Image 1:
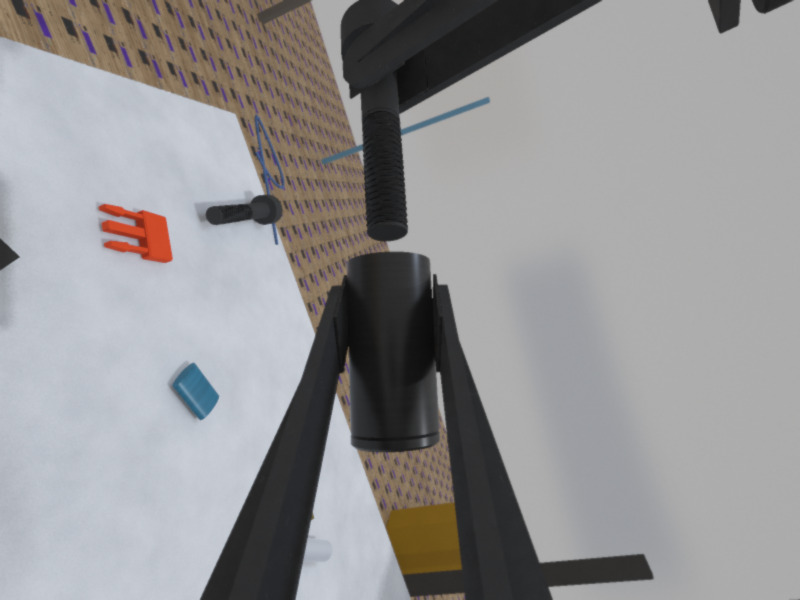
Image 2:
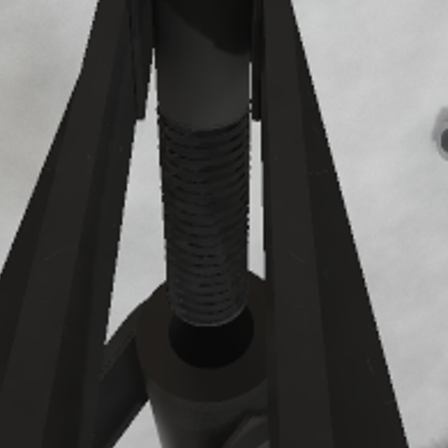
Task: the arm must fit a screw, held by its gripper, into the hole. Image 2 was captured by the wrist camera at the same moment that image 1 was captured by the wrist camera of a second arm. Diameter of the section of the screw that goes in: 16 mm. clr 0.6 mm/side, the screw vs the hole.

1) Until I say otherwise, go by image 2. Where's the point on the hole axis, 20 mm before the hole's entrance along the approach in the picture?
(201, 268)
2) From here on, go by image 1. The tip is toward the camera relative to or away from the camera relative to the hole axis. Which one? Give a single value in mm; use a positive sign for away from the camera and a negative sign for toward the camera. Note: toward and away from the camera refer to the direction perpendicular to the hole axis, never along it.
0.4
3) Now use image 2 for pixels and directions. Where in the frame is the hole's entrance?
(211, 328)
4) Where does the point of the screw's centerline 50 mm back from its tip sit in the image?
(203, 94)
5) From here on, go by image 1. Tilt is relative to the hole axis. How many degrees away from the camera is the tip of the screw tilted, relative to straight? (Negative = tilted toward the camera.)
-7°
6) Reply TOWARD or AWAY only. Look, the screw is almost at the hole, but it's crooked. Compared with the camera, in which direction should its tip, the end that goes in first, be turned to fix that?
AWAY
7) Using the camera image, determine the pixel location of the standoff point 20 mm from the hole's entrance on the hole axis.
(386, 211)
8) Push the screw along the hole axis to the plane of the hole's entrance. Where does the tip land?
(388, 263)
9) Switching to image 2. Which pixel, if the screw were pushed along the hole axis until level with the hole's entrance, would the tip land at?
(213, 328)
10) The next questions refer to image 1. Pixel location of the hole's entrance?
(388, 263)
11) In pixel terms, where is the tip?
(387, 233)
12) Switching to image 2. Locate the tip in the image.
(207, 294)
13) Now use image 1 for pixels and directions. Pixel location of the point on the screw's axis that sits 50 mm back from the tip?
(380, 120)
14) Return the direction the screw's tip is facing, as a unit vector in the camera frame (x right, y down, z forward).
[0.06, 0.96, -0.27]
